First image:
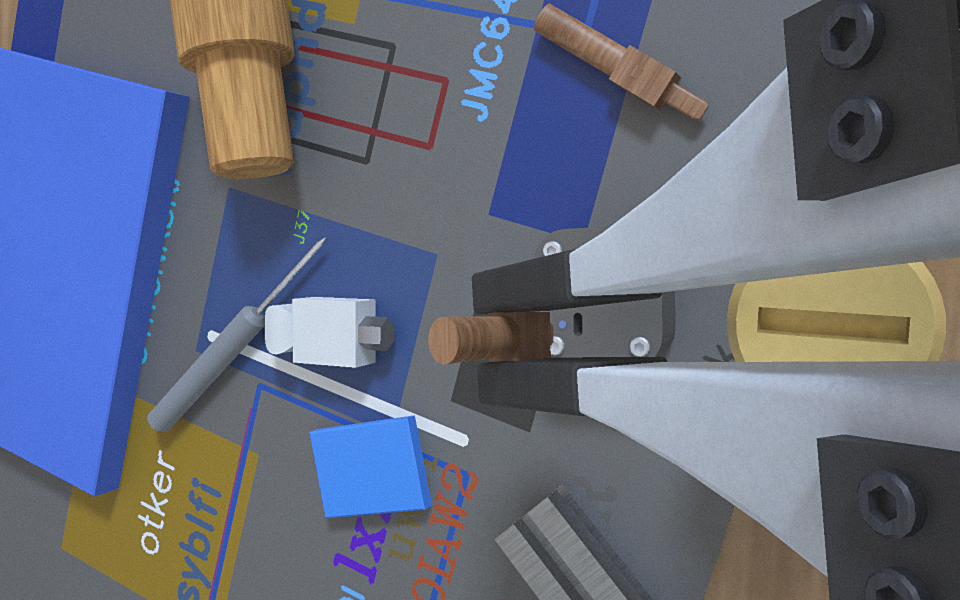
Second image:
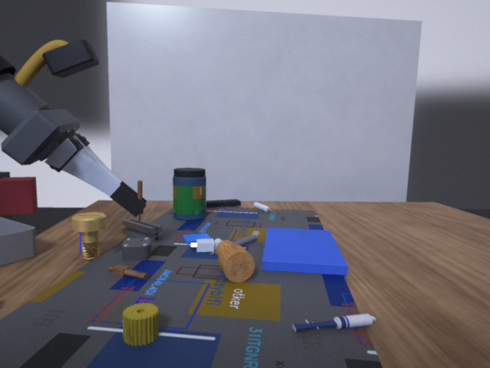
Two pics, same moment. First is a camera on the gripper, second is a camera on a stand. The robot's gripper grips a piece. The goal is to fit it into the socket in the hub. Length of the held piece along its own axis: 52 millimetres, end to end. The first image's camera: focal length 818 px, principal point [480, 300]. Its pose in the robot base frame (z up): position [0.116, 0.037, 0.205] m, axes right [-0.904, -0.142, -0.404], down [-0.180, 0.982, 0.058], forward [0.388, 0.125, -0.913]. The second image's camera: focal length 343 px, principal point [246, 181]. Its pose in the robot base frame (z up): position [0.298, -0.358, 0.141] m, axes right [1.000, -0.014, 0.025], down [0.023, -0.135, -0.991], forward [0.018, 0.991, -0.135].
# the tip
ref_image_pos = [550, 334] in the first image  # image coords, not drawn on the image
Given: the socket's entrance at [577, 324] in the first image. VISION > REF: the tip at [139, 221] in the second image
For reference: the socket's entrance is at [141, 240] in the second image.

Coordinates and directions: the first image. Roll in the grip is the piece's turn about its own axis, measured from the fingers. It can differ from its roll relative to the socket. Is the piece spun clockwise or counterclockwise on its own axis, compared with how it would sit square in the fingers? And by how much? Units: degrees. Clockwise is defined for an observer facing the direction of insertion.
3 degrees clockwise
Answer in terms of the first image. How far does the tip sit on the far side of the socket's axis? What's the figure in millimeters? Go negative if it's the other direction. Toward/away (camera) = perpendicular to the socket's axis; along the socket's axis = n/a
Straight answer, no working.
-1.3
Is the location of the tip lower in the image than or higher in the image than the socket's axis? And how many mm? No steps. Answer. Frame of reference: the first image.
0.4 mm lower
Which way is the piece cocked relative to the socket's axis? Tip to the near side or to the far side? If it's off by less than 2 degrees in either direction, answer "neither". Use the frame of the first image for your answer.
neither
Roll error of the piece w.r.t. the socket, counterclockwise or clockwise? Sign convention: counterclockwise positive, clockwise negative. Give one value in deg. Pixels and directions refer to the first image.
1
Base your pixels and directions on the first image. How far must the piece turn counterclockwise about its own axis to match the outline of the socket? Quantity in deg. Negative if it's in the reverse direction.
-1
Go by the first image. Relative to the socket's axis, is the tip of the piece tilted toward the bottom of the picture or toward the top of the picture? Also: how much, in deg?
5 degrees down
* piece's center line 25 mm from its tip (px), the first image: [506, 336]
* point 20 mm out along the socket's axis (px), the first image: [552, 331]
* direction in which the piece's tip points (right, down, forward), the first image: [0.43, 0.02, 0.90]
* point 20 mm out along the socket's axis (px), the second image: [141, 225]
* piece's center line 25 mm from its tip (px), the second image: [139, 201]
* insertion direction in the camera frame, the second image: [-0.02, 0.99, 0.13]
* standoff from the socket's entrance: 25.4 mm
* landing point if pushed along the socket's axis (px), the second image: [140, 240]
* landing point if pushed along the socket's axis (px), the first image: [583, 324]
